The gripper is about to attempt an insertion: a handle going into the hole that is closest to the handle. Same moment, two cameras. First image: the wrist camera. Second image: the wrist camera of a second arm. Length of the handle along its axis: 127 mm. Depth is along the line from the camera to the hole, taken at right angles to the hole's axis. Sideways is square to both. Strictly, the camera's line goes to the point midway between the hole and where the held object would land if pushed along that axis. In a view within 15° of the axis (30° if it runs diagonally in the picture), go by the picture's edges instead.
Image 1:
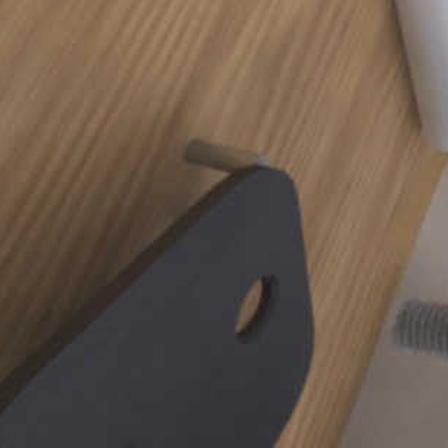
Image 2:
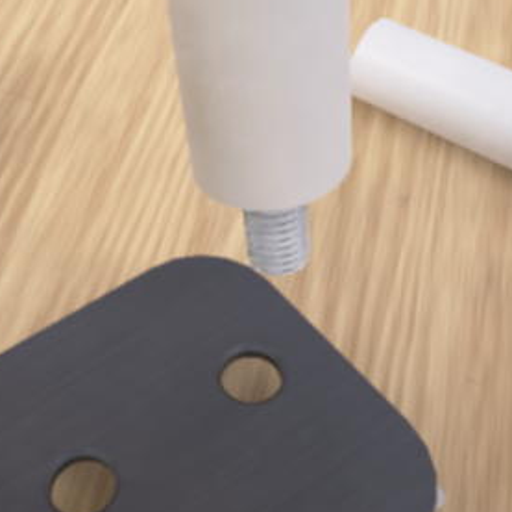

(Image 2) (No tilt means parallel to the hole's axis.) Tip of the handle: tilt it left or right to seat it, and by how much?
Left by 7°
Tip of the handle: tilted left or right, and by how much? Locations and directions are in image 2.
Right by 7°
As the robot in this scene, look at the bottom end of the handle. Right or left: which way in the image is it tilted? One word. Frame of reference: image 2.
right
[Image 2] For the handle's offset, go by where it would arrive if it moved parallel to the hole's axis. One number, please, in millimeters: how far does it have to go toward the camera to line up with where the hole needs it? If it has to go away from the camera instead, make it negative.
+3.9 mm
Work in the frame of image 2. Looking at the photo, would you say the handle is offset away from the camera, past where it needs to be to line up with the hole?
Yes
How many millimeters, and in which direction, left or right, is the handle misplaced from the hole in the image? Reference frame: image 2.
3.4 mm, right
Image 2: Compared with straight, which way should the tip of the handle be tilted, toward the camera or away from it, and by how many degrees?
Away from the camera, 6°
